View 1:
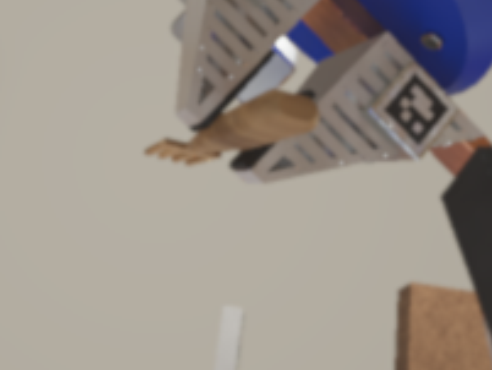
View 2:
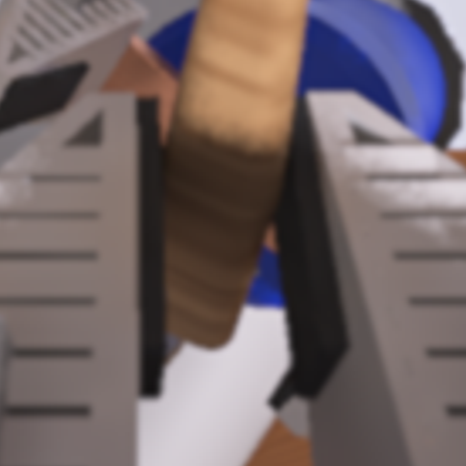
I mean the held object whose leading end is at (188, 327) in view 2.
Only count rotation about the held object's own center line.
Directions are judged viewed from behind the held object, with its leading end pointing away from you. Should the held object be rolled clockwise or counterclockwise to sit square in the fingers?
counterclockwise
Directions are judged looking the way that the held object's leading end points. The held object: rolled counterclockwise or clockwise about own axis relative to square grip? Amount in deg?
clockwise, 29°
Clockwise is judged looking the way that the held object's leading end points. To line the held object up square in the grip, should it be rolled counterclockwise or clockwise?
counterclockwise
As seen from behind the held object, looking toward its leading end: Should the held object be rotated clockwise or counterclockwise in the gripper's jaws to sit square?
counterclockwise
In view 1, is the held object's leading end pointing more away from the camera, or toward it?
toward
